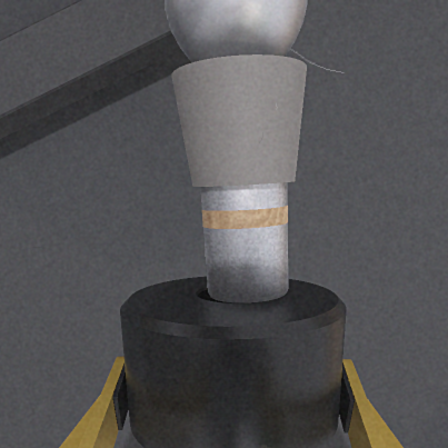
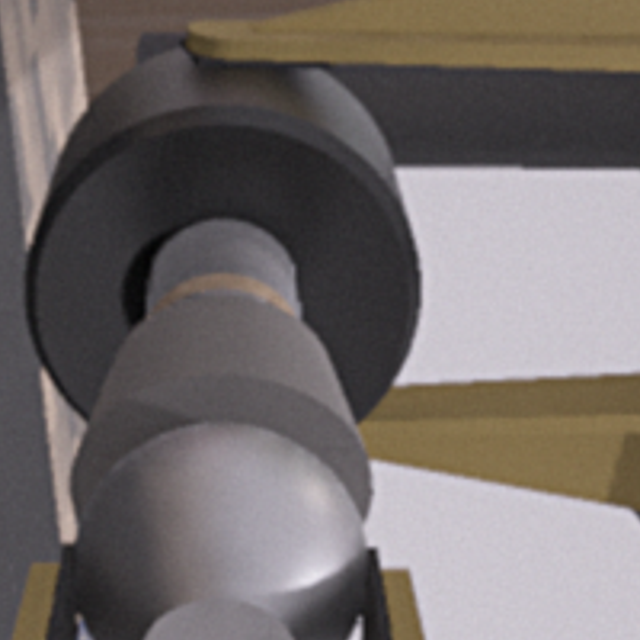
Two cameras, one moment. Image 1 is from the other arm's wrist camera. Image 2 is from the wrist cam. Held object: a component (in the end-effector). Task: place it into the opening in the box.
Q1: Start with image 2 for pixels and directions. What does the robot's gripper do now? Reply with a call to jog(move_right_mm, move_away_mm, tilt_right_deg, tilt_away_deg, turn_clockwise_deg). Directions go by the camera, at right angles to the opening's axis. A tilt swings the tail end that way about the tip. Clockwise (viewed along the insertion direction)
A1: jog(-2.8, 2.0, 0, -3, 0)
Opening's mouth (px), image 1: (238,292)
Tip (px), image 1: (248,292)
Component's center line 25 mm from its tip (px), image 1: (243,172)
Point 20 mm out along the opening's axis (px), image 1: (237,200)
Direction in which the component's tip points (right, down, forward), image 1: [0.05, 0.95, 0.32]
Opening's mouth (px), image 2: (199,299)
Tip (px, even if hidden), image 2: (222,286)
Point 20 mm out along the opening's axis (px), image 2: (195,377)
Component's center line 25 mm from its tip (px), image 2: (221,394)
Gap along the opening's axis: 0.5 mm
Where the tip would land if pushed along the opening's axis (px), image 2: (222,284)
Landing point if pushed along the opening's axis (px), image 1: (248,295)
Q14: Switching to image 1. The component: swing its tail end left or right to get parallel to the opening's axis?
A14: Right
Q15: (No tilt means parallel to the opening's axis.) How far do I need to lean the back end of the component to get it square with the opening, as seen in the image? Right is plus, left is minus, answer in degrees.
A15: 2.5°
